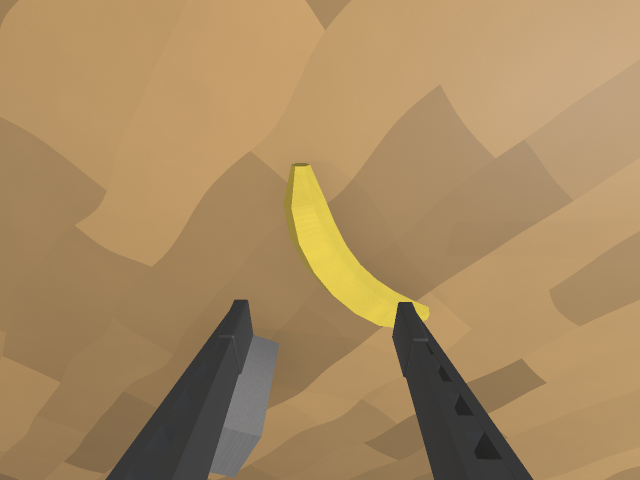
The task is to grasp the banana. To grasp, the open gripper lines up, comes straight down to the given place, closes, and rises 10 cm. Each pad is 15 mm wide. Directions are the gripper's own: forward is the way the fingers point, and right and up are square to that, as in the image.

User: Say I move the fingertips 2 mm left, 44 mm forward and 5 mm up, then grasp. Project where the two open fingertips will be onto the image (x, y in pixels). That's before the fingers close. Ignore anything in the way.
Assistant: (267, 247) and (371, 248)

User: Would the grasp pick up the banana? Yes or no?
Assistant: No
